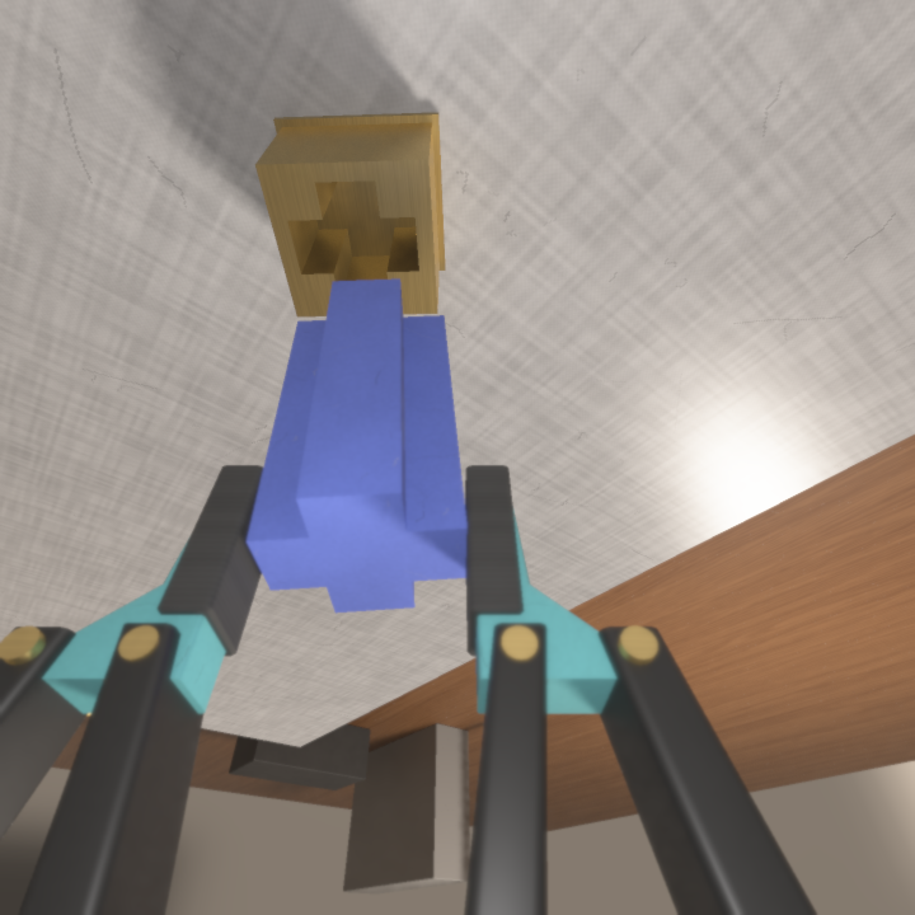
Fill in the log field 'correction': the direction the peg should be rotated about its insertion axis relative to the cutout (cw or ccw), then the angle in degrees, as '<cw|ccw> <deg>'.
ccw 2

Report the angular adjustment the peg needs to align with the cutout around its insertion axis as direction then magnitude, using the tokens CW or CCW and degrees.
CCW 2

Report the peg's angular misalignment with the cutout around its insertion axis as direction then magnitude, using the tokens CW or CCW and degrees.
CW 2

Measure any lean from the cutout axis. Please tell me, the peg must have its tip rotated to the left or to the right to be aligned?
To the right.

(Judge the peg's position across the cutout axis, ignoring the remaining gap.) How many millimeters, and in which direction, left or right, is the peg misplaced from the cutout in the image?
10 mm, right

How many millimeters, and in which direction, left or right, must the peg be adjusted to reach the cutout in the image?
10 mm, left

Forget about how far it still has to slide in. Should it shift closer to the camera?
Yes

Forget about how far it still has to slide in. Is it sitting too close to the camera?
No
